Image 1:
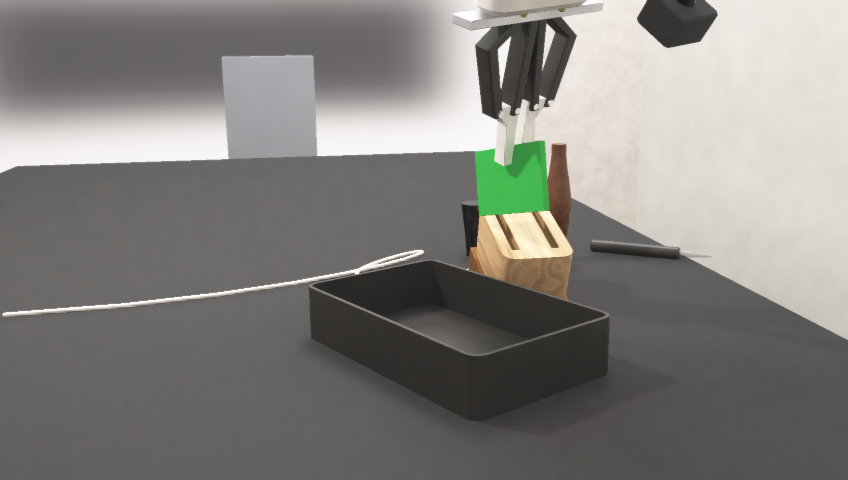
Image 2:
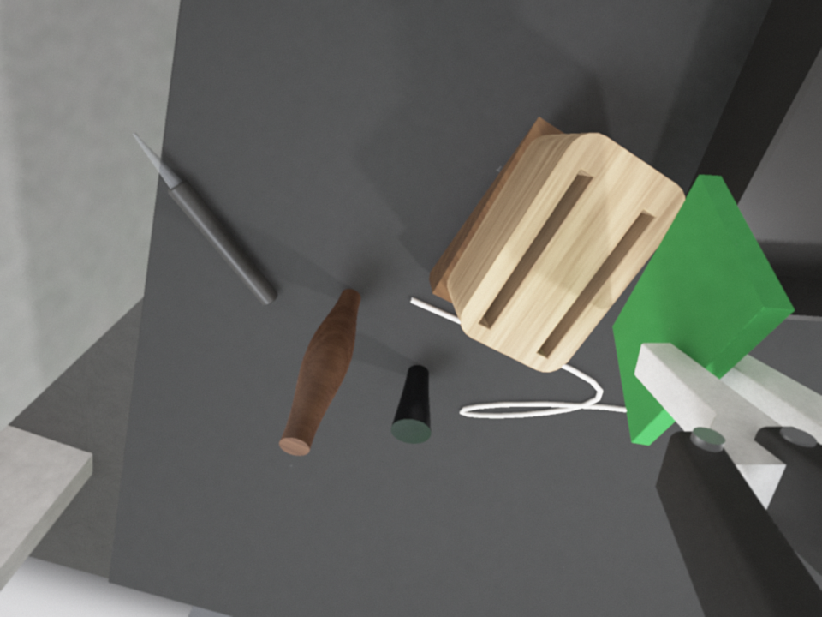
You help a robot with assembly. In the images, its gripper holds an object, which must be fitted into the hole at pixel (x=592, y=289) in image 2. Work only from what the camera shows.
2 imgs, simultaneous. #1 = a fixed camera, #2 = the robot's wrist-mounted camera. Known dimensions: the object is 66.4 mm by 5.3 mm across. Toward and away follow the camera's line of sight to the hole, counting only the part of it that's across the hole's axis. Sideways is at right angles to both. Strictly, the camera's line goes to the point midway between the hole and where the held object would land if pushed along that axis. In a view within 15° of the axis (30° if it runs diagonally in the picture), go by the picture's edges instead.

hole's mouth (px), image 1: [504, 226]
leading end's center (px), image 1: [512, 213]
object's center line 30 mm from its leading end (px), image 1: [510, 171]
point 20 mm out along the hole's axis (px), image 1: [506, 202]
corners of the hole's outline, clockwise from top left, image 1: [490, 205], [497, 204], [520, 249], [512, 249]
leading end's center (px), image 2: [656, 265]
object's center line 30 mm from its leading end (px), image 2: [676, 337]
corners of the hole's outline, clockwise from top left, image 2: [643, 209], [655, 216], [547, 358], [536, 352]
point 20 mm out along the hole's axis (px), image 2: [619, 308]
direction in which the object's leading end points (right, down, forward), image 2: [0.19, -0.75, 0.63]
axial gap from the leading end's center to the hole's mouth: 20.6 mm
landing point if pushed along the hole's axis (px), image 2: [623, 250]
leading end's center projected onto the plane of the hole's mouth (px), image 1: [510, 238]
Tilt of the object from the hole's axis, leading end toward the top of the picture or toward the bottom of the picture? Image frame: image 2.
up
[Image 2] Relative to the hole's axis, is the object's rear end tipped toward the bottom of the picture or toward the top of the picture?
down
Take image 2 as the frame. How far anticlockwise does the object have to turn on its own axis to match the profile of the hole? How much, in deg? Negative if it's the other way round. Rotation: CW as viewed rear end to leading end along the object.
-29
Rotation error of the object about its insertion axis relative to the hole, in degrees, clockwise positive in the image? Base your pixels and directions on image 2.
-29
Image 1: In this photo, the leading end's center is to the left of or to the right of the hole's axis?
right
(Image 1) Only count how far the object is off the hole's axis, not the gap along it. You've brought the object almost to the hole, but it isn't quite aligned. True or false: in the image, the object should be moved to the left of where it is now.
True
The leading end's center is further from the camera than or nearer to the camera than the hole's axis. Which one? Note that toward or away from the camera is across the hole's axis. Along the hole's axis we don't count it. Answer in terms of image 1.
nearer
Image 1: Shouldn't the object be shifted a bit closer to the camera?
No
